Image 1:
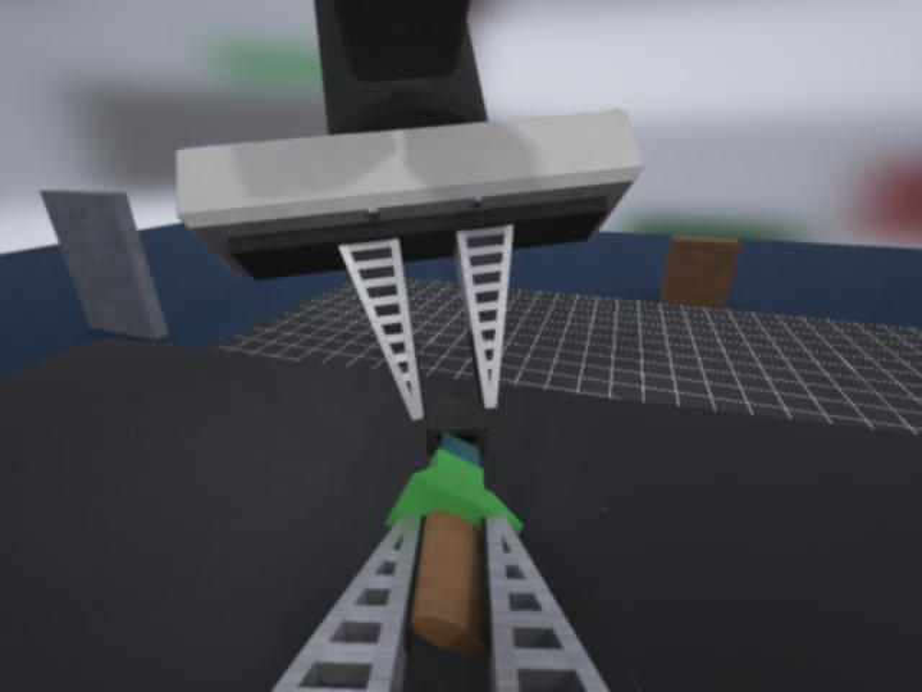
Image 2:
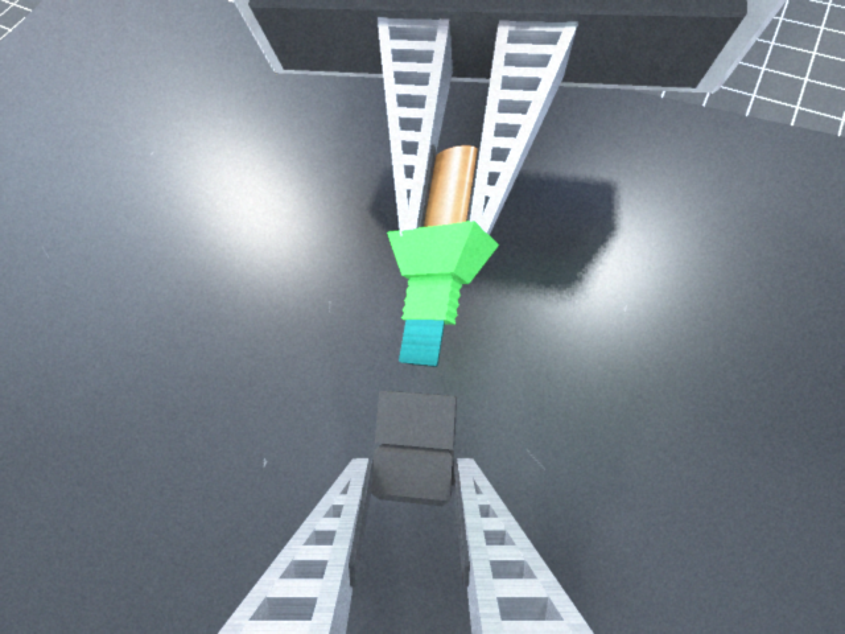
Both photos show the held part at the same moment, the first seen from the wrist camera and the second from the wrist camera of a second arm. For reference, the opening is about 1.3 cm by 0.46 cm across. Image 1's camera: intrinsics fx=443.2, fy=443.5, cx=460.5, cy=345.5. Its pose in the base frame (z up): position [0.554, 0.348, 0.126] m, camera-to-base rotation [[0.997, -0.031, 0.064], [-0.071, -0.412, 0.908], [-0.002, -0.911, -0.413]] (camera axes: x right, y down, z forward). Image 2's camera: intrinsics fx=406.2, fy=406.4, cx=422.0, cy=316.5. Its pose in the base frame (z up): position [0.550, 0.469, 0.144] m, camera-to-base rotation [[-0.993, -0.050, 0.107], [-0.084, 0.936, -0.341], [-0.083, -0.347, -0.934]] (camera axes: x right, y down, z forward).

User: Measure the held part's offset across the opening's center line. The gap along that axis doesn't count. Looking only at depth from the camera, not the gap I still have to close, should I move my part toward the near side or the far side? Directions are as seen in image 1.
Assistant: Toward the far side.
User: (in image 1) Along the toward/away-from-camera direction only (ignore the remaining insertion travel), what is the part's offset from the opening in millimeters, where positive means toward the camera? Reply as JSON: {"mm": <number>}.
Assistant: {"mm": 2.6}
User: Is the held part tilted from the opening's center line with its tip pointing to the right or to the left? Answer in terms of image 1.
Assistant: Right
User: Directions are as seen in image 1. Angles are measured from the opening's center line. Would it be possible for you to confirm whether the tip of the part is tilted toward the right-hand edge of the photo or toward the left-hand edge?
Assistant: It is tilted toward the right-hand edge.
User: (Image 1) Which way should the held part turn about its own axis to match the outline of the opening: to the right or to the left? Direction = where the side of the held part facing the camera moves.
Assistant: Left
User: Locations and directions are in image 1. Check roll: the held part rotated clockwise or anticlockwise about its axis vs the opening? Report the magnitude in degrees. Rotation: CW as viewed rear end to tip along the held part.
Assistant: 27° clockwise
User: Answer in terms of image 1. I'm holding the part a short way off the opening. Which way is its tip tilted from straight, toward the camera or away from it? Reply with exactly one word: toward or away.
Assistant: toward
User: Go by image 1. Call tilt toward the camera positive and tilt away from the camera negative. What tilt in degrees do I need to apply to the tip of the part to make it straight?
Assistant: -3°
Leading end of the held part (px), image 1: x=458, y=444
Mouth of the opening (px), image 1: x=457, y=442
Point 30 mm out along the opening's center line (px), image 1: x=465, y=502
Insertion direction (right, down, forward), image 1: [-0.07, -0.25, 0.97]
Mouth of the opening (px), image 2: x=419, y=393
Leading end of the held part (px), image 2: x=420, y=365
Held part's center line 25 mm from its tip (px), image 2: x=437, y=265
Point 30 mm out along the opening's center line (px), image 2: x=427, y=272
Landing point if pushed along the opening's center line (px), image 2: x=418, y=393
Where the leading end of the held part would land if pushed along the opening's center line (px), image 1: x=456, y=433
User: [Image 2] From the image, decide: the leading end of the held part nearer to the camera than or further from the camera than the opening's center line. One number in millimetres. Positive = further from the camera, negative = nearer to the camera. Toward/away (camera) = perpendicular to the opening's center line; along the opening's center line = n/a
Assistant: -2.6
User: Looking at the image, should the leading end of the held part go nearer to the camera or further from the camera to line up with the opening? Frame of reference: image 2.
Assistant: Further
